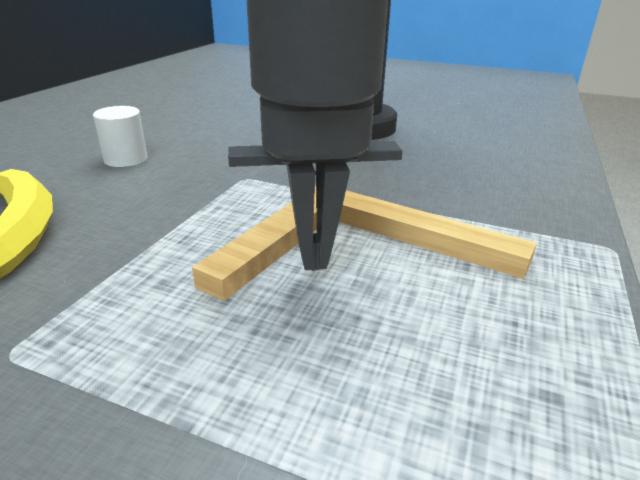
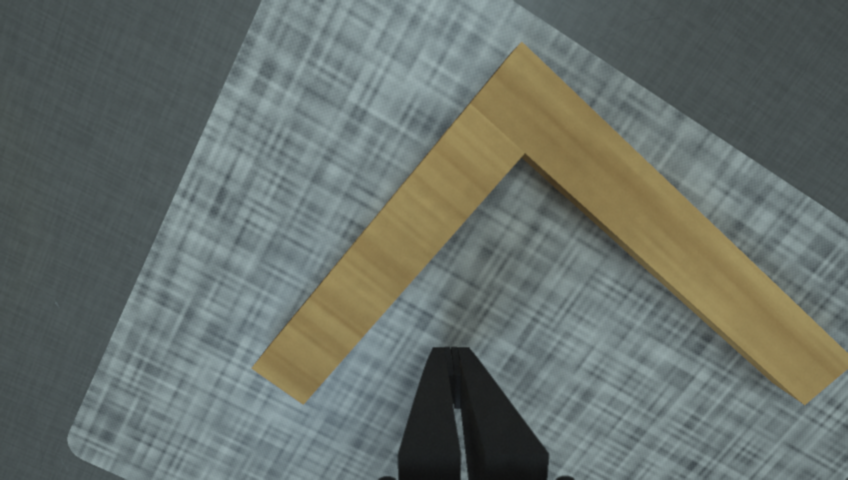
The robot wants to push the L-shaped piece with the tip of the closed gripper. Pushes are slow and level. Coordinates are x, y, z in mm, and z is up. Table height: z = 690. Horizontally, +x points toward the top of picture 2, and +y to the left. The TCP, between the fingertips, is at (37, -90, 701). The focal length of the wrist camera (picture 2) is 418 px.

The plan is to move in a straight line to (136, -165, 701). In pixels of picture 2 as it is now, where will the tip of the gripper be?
(688, 81)

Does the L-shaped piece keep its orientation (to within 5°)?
Yes.

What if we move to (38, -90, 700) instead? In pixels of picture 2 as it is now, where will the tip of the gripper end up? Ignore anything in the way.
(450, 357)

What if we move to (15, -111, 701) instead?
(504, 415)

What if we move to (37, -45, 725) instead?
(311, 402)

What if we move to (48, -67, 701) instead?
(388, 336)
